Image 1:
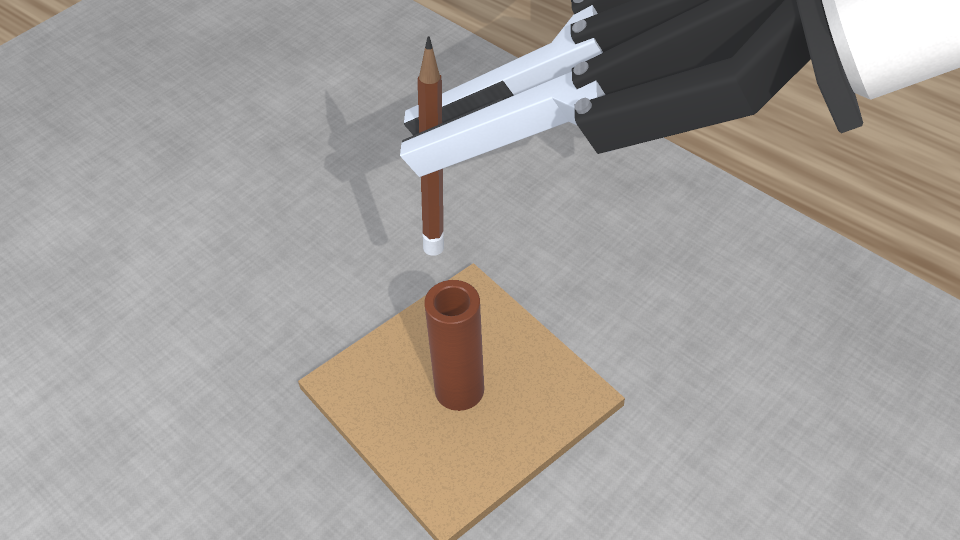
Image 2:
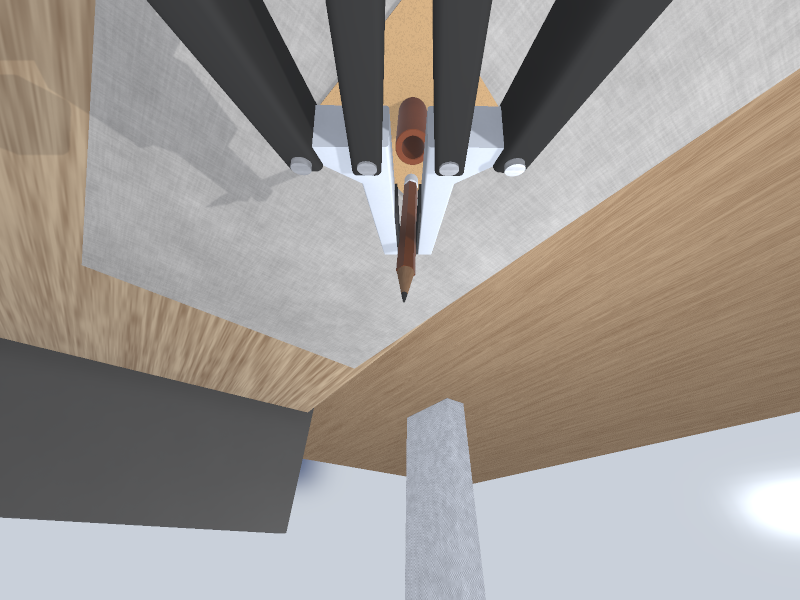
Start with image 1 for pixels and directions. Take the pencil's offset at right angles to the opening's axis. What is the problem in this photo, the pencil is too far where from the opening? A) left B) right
A
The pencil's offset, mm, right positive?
-5.0 mm
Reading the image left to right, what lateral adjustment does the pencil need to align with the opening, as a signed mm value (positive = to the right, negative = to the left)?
+5.0 mm
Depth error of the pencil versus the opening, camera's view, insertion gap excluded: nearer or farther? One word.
farther
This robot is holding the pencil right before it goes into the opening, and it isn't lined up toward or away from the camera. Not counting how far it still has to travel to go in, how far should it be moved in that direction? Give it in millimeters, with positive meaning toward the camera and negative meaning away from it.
+1.4 mm
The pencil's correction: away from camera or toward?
Toward the camera.
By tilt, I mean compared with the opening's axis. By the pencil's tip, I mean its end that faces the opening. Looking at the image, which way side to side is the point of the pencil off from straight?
Left
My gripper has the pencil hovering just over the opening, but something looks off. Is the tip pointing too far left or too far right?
Too far left.
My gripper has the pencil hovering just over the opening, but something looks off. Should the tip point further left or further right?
Further right.
